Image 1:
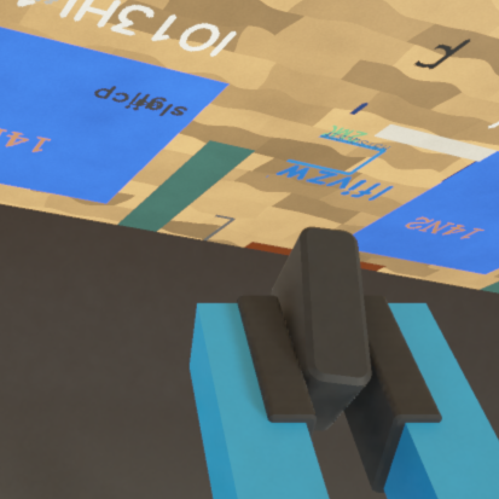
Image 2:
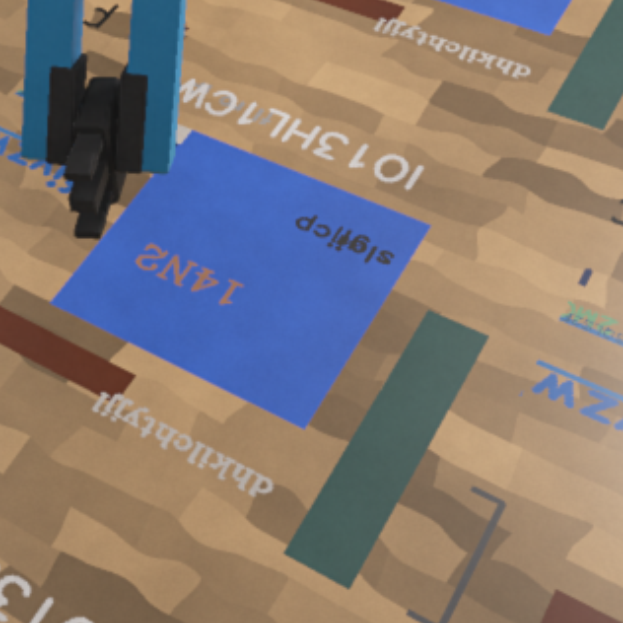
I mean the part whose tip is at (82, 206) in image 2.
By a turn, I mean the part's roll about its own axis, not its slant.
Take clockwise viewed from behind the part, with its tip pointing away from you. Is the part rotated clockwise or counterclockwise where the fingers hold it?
Clockwise
